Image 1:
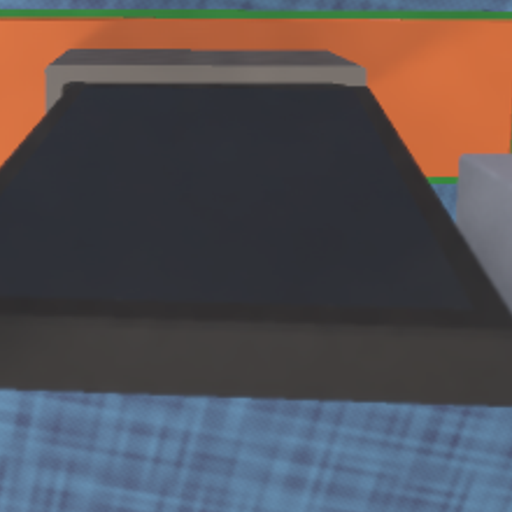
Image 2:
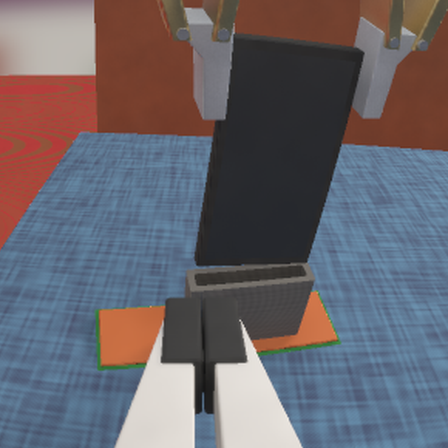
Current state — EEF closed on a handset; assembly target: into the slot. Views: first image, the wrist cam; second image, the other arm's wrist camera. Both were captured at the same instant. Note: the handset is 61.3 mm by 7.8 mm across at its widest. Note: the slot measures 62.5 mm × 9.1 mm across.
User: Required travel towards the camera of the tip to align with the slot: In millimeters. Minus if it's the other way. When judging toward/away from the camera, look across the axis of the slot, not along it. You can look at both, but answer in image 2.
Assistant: -2

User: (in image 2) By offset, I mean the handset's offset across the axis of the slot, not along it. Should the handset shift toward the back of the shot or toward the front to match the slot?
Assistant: Toward the back

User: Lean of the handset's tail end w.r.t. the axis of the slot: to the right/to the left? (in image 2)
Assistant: Right

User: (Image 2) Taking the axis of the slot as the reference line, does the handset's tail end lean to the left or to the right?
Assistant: Right

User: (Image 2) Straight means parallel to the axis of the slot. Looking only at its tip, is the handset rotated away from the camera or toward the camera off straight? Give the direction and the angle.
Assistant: Toward the camera, 6°

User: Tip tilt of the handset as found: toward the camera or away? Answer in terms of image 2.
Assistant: As found, the tip is tilted 6° toward the camera.

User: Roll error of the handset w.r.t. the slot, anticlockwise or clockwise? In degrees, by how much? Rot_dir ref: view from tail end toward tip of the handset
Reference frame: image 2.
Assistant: 0°

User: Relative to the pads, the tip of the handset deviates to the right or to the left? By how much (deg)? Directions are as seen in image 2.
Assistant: Left, 4°
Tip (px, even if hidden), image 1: (218, 102)
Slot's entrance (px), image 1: (205, 103)
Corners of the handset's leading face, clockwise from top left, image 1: (73, 85), (367, 88), (365, 120), (74, 115)
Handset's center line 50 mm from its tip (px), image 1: (211, 168)
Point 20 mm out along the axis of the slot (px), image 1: (209, 115)
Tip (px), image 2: (252, 261)
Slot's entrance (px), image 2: (251, 275)
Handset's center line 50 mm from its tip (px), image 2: (271, 177)
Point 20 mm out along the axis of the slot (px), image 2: (257, 248)
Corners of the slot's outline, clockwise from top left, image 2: (193, 274), (302, 264), (307, 275), (196, 286)
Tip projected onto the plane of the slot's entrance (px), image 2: (248, 278)
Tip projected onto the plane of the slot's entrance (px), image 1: (215, 95)
